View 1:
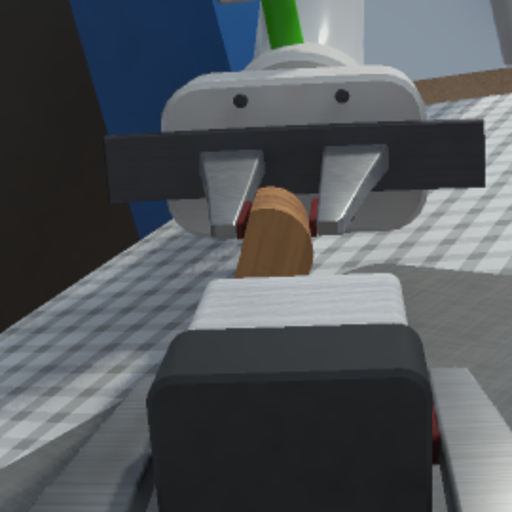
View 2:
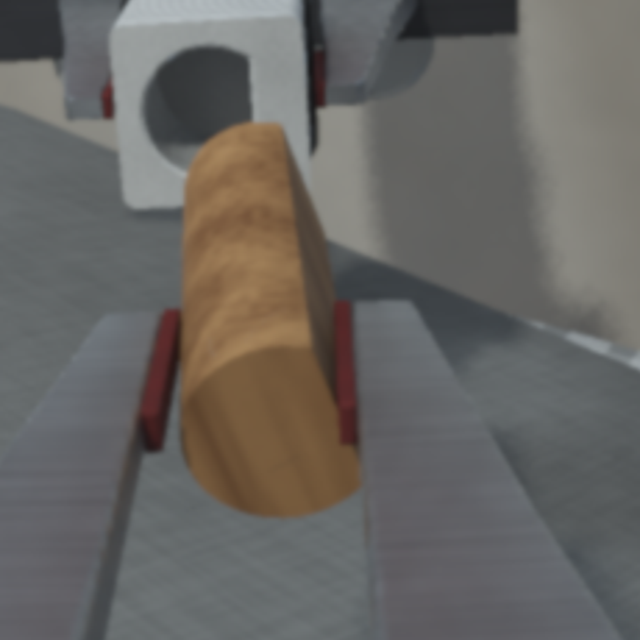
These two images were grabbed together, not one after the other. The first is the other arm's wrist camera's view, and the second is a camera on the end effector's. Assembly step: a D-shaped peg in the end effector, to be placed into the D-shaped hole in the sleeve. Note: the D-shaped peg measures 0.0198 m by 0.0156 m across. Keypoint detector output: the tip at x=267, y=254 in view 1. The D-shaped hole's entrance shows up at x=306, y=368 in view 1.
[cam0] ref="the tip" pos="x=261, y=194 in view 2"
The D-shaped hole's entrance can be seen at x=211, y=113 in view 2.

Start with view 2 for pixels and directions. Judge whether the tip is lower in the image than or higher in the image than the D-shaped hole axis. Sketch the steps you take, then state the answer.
Tip at x=261, y=194, D-shaped hole at x=211, y=113
Gap along the axis ≈ 56.3 mm
Pushed straight in, it lands at x=271, y=87
Its miss has a component of 27.0 px up in the image
Scale that way ≈ 5.95 px/mm
Offset = 27.0 / 5.95 = 4.5 mm
Answer: higher
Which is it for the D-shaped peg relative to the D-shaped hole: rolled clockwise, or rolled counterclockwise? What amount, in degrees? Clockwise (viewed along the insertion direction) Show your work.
Across its tip, its midline runs from x=204, y=214 to x=319, y=173
Matched to the D-shaped hole, that would run from x=200, y=198 to x=322, y=189
So it's rolled about 17° counterclockwise
Answer: 17 degrees counterclockwise
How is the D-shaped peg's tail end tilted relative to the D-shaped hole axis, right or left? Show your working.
Tip at x=261, y=194
50 mm back along its center line: x=281, y=407
If it were straight, that would be at x=247, y=354
The difference has a component of 34.7 px right
At about 10.32 px/mm, that's 34.7 / 10.32 = 3.4 mm
Its tail end leans asin(3.4 / 50) = 4° that way, so its tip points left
Answer: right
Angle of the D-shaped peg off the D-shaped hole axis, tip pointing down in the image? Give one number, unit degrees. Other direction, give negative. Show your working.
Tip at x=261, y=194
50 mm back along its center line: x=281, y=407
If it were straight, that would be at x=247, y=354
The difference has a component of 54.8 px down in the image
At about 9.34 px/mm, that's 54.8 / 9.34 = 5.9 mm
Its tail end leans asin(5.9 / 50) = 7° that way, so its tip points up in the image
Answer: -7
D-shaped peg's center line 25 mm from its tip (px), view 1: x=269, y=239
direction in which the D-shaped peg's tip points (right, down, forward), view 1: [0.00, 0.18, -0.98]
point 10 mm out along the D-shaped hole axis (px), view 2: x=207, y=130
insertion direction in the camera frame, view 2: [0.05, -0.31, 0.95]
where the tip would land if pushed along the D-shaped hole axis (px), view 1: x=242, y=348
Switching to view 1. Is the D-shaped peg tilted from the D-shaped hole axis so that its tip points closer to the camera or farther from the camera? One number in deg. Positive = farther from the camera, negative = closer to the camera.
-8
